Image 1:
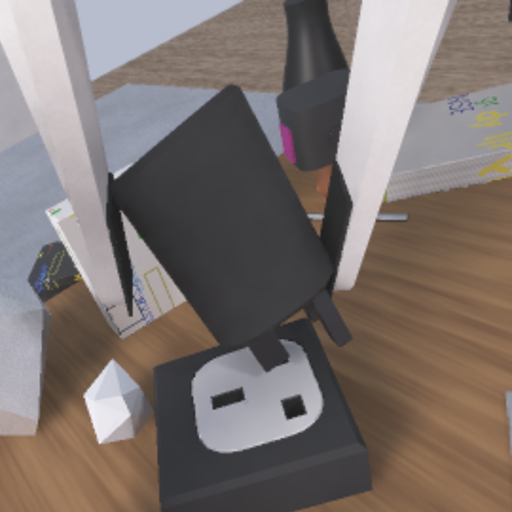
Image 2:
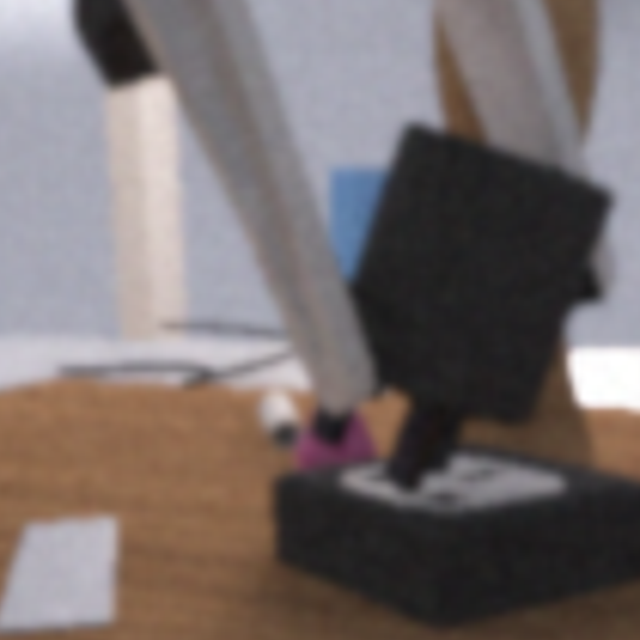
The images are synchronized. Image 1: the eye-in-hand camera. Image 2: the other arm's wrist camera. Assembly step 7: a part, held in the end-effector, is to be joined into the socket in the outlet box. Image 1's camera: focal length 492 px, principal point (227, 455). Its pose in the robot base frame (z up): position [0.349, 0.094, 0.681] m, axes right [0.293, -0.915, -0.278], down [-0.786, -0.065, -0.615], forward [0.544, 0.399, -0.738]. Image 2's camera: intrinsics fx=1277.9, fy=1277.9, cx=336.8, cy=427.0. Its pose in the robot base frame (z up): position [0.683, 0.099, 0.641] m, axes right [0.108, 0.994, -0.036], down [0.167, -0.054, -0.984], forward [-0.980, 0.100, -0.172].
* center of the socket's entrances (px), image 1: (252, 390)
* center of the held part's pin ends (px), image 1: (299, 347)
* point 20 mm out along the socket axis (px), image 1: (234, 334)
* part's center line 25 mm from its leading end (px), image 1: (252, 271)
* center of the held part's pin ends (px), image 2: (397, 468)
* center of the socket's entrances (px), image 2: (449, 480)
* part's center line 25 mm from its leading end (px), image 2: (443, 341)
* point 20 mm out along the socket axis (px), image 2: (447, 379)
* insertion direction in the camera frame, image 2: [0.04, 0.98, 0.17]
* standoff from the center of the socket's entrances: 5 mm
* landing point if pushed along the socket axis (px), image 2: (398, 497)
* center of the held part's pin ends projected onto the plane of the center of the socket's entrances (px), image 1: (302, 362)

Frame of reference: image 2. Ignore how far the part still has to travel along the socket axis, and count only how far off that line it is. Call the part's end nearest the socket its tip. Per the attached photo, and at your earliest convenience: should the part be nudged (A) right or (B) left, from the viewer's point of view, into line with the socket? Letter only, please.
A

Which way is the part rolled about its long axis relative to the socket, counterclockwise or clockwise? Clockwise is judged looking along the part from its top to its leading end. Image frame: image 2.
counterclockwise

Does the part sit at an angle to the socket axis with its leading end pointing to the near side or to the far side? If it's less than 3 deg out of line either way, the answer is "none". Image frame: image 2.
none

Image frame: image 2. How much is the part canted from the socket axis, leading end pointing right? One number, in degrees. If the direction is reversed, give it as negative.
-21

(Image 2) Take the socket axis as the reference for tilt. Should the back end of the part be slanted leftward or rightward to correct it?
It should be slanted leftward.

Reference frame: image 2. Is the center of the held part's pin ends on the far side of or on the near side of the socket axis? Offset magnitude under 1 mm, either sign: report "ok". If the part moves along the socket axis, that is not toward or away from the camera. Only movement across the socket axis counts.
near side
